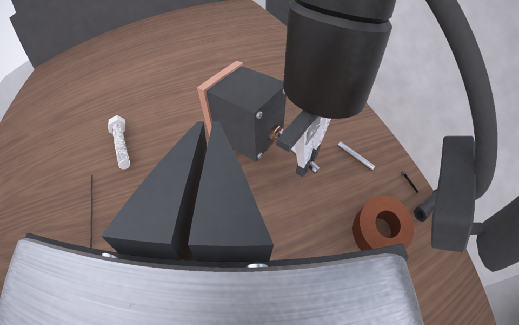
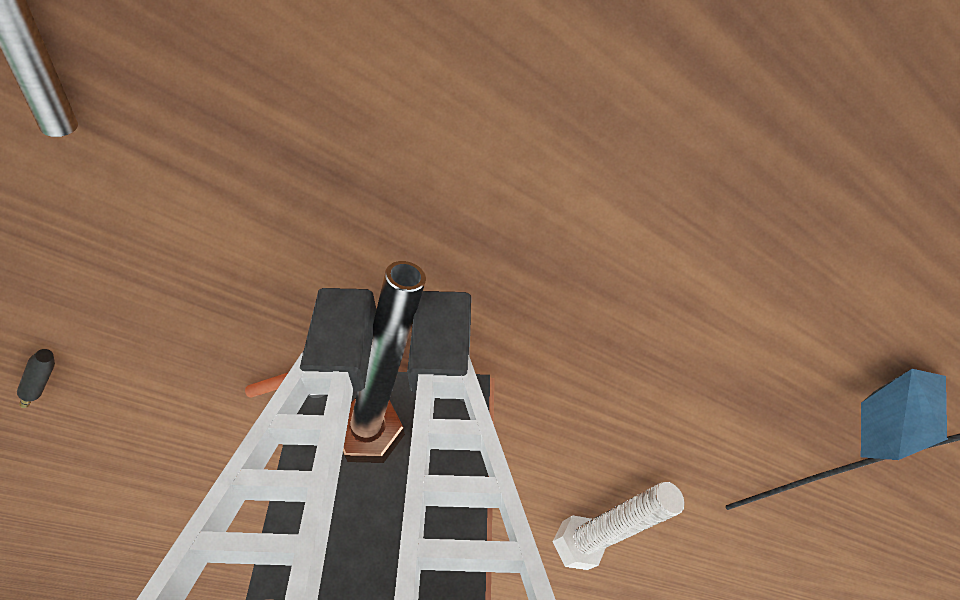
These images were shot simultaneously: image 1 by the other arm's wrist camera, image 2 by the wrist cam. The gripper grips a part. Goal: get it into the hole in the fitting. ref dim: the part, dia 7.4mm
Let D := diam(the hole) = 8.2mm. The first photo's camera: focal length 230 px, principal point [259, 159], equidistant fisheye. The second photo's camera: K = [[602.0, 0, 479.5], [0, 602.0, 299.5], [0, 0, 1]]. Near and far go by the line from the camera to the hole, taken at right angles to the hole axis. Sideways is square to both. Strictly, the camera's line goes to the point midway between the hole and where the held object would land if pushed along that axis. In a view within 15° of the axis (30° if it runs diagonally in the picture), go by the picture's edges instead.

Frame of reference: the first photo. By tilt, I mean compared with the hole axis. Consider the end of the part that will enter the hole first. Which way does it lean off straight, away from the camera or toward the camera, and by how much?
Away from the camera, 5.7°
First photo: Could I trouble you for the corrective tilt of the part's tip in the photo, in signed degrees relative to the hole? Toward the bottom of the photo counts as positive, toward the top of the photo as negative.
+14.4°
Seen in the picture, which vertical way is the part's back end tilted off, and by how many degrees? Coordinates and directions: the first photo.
Down, 14.4°
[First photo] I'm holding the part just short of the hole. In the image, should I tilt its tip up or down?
Down
